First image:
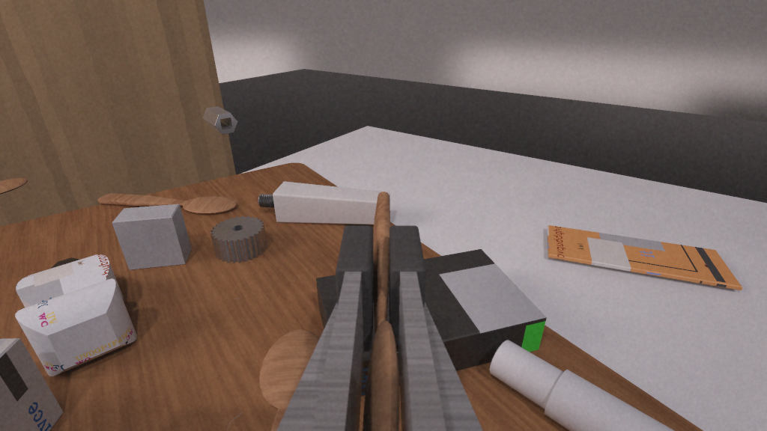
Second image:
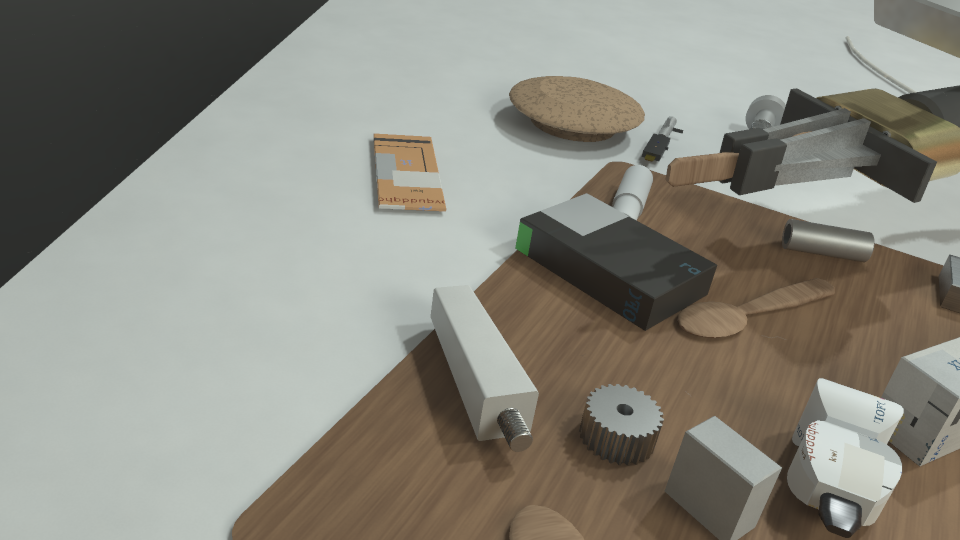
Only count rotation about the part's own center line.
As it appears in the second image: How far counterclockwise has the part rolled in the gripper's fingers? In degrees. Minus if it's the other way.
8.4
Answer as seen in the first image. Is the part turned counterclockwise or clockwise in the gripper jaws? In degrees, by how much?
8.4° clockwise
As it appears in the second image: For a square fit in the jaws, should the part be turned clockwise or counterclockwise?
Clockwise
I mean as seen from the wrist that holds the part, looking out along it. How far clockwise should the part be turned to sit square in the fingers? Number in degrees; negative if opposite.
-8.4
